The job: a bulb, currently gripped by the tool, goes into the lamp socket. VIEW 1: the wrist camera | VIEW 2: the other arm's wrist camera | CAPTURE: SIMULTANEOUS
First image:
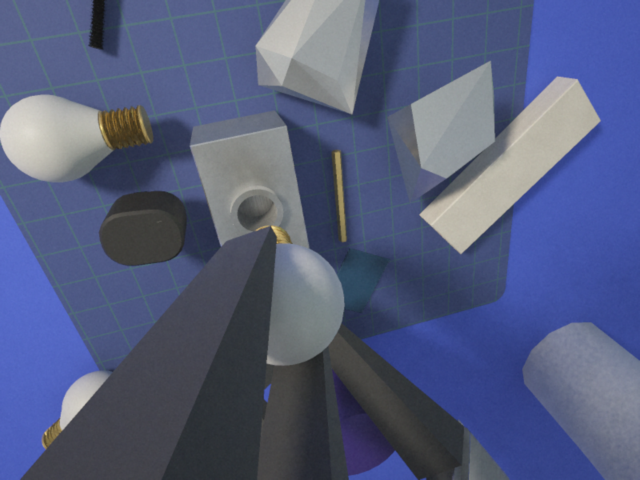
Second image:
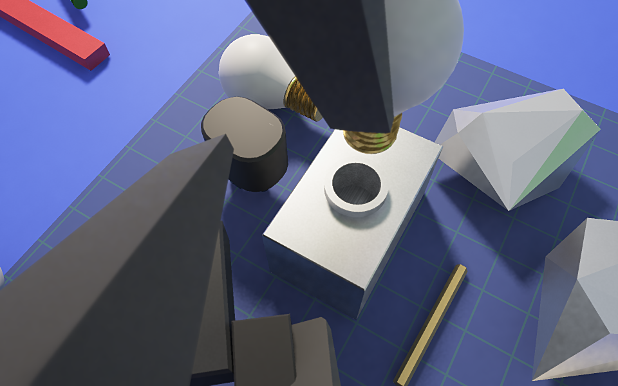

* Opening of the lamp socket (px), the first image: (257, 213)
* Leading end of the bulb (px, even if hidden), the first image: (269, 244)
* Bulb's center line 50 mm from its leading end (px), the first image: (291, 328)
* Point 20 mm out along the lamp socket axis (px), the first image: (262, 233)
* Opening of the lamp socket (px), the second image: (356, 183)
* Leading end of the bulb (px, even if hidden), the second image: (369, 132)
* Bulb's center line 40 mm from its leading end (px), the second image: (386, 31)
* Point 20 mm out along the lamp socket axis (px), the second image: (361, 152)
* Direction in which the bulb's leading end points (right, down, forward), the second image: [0.01, 0.49, 0.87]
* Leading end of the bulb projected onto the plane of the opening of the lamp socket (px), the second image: (360, 184)
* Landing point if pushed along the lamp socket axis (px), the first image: (260, 212)
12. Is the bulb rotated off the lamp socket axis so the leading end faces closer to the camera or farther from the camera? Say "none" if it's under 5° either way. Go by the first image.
none
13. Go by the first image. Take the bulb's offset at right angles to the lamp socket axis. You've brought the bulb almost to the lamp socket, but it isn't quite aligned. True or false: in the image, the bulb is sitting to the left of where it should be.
False
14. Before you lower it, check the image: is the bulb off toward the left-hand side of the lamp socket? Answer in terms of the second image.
No
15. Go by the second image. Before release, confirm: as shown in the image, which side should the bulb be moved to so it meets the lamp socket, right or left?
Left
